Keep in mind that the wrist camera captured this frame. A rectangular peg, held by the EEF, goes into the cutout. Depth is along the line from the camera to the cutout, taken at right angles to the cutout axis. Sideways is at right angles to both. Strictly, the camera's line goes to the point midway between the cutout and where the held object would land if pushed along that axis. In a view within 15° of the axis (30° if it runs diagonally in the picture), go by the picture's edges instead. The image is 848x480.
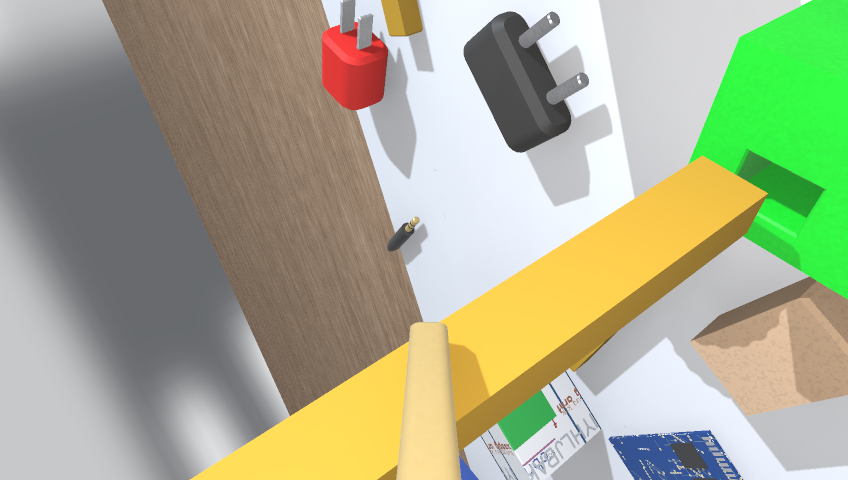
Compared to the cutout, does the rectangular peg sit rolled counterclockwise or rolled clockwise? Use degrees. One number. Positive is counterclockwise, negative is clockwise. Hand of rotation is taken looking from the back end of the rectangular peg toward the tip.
-0.5
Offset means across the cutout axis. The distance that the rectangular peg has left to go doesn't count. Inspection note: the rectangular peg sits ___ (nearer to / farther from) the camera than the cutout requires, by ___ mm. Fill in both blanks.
Farther from, 1.7 mm
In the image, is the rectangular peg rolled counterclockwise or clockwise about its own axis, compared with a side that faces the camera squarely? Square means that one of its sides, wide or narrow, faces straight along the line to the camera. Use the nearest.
counterclockwise
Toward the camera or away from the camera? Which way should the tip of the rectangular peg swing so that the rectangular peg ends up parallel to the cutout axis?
away
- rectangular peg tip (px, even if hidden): [727, 192]
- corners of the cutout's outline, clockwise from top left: [747, 151], [823, 190], [795, 235], [726, 195]
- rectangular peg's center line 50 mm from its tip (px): [495, 353]
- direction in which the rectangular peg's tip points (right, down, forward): [0.80, -0.44, 0.42]
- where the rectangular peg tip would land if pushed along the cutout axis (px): [745, 179]
